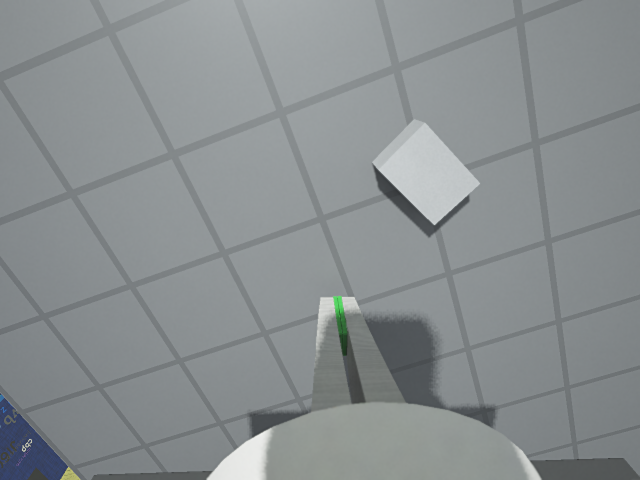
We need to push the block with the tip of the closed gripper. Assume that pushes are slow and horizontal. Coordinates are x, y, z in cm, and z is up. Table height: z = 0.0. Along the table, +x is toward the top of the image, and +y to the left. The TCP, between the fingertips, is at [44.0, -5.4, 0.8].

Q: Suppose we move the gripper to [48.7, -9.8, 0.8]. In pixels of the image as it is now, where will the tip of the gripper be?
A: [450, 200]

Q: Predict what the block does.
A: It slides, and turns counterclockwise by about 40° (seen from above).
